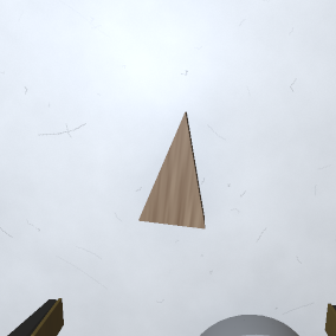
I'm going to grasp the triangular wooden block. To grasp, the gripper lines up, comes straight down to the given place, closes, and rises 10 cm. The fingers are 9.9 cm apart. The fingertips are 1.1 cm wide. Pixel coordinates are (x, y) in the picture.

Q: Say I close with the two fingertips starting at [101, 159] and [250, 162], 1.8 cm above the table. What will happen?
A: It's held firmly, and lifts cleanly.
